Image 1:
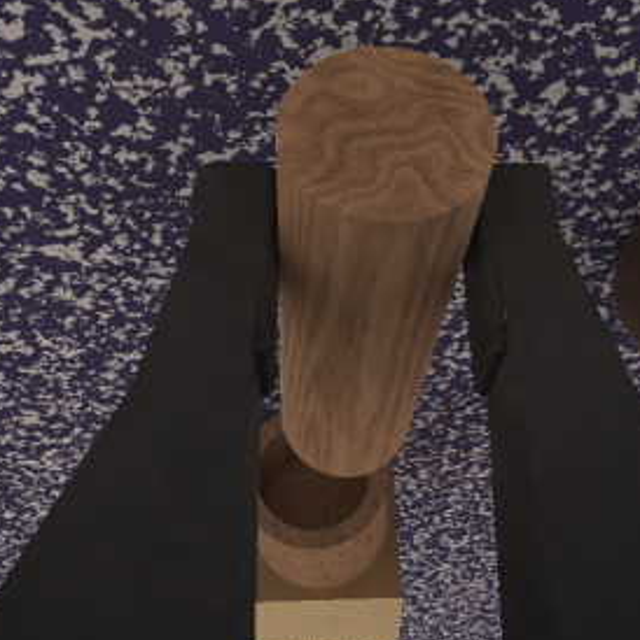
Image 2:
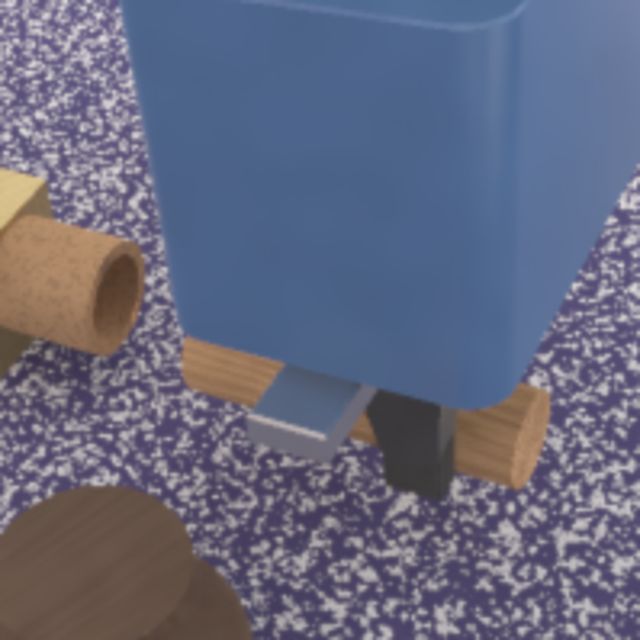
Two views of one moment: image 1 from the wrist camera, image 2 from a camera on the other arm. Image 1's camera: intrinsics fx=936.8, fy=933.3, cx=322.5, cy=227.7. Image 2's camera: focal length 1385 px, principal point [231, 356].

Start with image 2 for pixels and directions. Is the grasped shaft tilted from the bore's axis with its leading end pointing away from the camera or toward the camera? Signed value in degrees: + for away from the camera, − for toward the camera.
6

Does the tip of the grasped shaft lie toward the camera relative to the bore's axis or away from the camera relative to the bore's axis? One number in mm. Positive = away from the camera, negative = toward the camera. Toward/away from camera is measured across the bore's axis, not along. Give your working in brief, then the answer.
Image 2: leading end at [206, 345], bore at [116, 298]
Image 1: leading end at [345, 413], bore at [313, 473]
Let g be the gap along the axis, d the offset away from image 2's camera, and s the offset downward in image 2
s ≈ 4.4 mm
In image 2 it looks 20.8 mm out along the axis: 0.9 g + 0.44 d = 20.8
In image 1 it looks 6.2 mm across the axis (right is positive): -0.59 d + 0.81 s = 6.2
Solving: g = 25.3 mm, d = -4.5 mm
Final answer: -4.5

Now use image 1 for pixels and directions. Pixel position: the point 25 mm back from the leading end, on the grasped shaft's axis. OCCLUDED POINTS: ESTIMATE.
[355, 346]

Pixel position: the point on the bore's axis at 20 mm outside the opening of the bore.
[306, 427]

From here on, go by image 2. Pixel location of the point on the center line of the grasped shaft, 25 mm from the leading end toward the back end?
[311, 375]

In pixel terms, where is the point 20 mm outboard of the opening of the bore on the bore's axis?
[197, 321]

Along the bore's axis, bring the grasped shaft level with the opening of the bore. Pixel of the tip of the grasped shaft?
[102, 315]

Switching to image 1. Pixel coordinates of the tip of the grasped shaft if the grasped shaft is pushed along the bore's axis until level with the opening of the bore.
[348, 474]

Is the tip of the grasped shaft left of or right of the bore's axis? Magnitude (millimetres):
6.2 mm right
